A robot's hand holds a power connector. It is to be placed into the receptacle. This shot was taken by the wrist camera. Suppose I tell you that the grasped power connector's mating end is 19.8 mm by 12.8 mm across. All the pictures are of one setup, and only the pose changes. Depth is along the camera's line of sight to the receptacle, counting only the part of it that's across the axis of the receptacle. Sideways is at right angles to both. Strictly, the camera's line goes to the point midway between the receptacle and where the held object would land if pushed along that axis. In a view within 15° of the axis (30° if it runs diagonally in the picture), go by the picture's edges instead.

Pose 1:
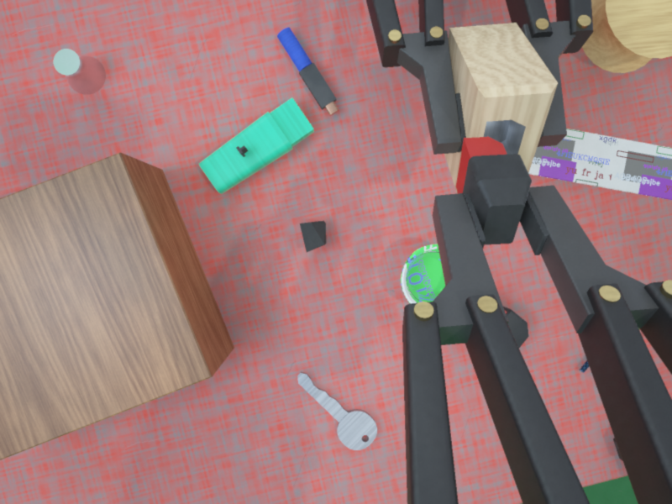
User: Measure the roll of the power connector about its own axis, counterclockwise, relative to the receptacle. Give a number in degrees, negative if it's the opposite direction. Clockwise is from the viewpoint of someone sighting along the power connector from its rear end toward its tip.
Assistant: 0
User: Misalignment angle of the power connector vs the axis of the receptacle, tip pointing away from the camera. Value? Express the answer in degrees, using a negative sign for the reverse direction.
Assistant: 2
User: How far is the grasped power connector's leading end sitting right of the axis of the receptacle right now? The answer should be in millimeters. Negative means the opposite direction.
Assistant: -8.4
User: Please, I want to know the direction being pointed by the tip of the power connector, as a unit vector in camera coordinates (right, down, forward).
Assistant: [-0.01, -0.74, 0.68]

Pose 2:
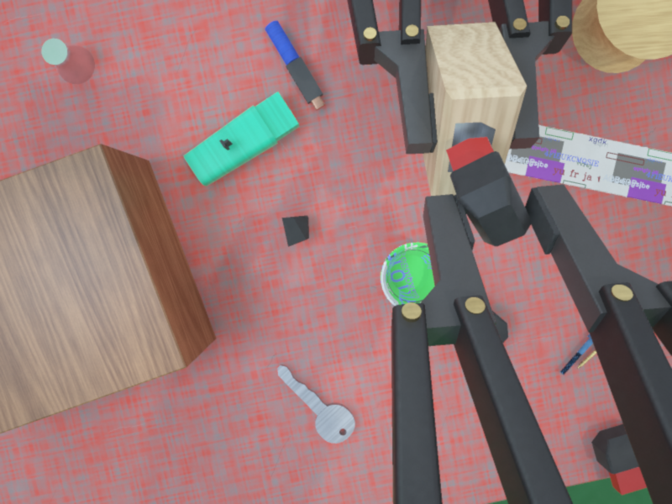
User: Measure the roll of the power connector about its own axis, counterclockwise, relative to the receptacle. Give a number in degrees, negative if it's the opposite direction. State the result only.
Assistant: 30
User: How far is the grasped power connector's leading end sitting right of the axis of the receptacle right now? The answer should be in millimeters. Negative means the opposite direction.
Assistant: 0.0
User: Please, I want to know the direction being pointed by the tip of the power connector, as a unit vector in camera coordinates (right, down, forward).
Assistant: [-0.06, -0.76, 0.64]

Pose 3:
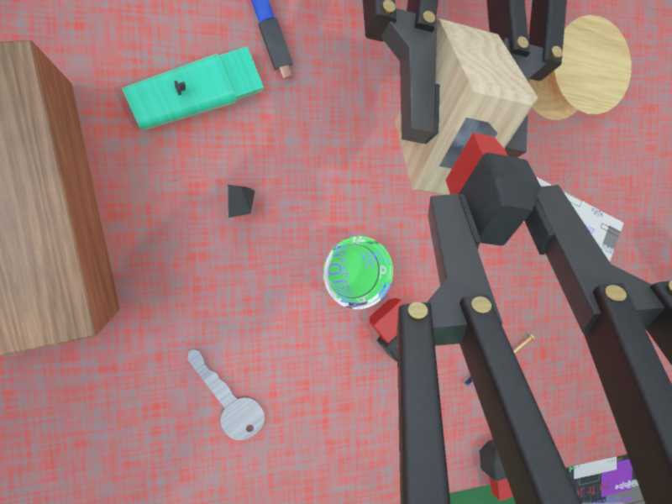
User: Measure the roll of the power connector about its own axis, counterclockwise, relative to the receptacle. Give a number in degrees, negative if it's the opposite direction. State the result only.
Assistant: 0
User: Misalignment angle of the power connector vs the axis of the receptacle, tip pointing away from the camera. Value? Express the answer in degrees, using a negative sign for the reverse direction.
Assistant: 0
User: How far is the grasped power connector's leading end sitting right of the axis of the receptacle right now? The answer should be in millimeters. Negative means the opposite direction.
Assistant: 0.1
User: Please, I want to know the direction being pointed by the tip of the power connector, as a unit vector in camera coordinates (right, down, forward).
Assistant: [-0.07, -0.76, 0.65]

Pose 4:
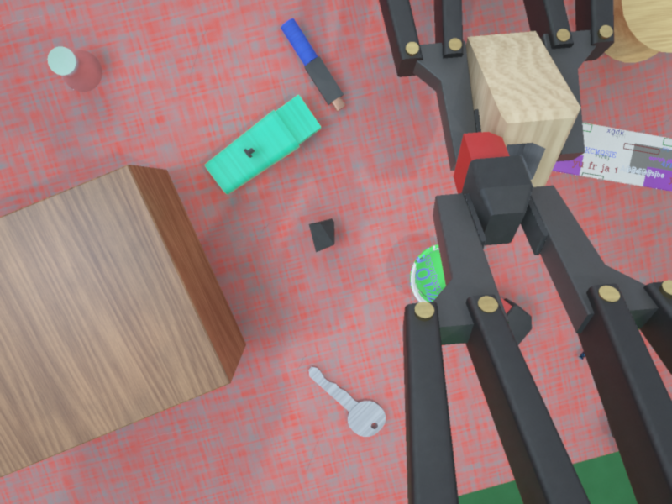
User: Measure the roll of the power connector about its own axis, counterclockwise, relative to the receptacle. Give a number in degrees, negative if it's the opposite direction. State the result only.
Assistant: 0
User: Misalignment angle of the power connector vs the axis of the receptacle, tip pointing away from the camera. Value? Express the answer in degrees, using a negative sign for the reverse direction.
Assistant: -2
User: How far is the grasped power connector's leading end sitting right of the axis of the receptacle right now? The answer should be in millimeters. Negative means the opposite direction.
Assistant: -10.9
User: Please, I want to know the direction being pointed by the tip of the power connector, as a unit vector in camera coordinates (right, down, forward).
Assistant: [-0.07, -0.84, 0.54]

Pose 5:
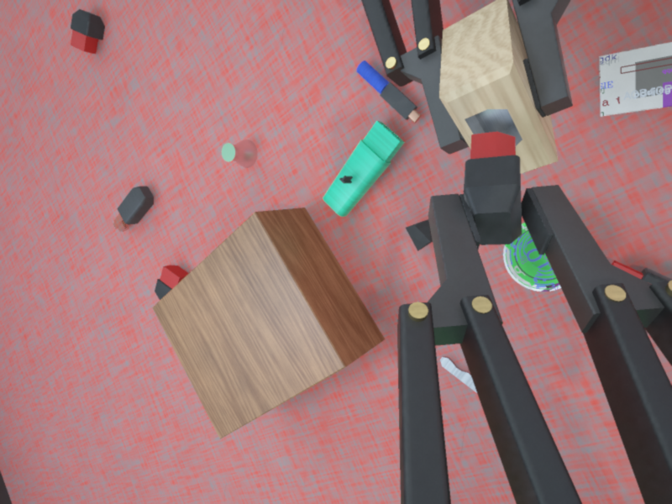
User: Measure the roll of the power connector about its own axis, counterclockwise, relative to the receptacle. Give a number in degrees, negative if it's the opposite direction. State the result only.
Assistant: -18
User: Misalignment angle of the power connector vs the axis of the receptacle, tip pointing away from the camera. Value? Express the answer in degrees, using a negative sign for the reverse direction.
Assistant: -4
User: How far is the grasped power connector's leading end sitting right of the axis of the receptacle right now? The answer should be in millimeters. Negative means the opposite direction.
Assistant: -0.6
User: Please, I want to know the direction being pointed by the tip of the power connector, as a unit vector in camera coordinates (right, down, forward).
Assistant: [0.19, -0.83, 0.52]
